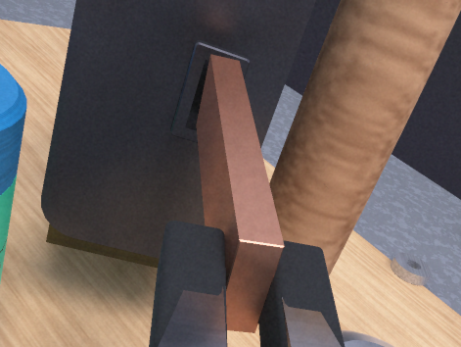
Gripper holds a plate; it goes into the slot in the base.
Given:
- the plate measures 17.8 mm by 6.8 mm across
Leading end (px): [217, 93]
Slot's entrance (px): [209, 98]
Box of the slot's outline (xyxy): [185, 59, 234, 135]
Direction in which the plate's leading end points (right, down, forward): [-0.14, -0.65, 0.75]

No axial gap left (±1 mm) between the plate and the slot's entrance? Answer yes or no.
No
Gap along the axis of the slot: 10 mm
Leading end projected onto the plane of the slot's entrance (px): [215, 79]

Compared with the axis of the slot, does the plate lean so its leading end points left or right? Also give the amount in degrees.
1° left

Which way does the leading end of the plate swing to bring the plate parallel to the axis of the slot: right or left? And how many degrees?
1° right

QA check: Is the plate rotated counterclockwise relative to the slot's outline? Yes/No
Yes

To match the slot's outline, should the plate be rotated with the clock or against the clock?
with

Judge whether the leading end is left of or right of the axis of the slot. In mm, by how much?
2 mm right

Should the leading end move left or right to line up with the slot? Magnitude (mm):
2 mm left

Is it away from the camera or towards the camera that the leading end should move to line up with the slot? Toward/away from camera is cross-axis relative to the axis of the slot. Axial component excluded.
Away

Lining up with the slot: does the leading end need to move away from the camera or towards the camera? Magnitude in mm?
5 mm away

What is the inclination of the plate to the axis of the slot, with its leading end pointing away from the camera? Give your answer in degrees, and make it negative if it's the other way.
-4

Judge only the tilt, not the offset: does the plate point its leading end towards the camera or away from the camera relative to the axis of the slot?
Towards
